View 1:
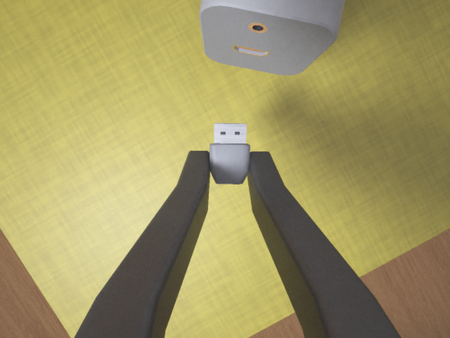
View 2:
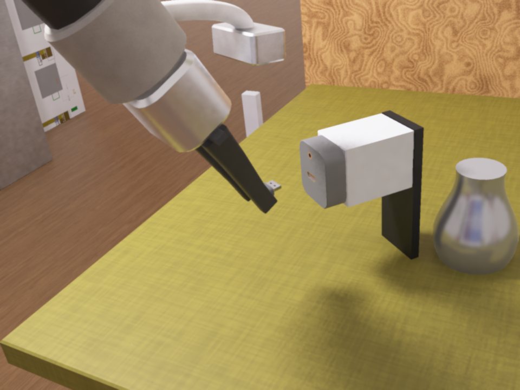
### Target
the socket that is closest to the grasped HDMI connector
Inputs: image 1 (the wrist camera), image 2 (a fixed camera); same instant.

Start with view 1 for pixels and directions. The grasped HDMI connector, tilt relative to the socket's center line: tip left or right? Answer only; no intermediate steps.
Left
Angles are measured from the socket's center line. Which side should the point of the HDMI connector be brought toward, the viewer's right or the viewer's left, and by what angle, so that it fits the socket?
The viewer's right, 9.4°
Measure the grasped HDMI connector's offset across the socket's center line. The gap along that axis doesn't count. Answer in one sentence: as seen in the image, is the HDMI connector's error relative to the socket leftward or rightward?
Its error is leftward.
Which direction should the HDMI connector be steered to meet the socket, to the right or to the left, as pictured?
It should be steered to the right.
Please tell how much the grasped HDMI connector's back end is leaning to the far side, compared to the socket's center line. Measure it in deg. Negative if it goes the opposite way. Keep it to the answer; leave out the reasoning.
5.3
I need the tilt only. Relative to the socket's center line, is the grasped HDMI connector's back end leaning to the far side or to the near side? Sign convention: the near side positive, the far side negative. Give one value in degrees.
-5.3
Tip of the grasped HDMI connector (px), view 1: (230, 123)
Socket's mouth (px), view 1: (250, 51)
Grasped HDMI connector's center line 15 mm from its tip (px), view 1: (229, 157)
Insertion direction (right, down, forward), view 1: [0.18, -0.98, -0.07]
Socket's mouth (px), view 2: (311, 176)
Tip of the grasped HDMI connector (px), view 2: (277, 184)
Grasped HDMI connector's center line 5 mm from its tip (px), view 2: (272, 187)
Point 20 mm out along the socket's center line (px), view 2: (291, 182)
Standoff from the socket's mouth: 32.0 mm
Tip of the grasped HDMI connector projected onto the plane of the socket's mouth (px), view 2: (309, 175)
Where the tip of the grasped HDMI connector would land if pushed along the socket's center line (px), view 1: (243, 49)
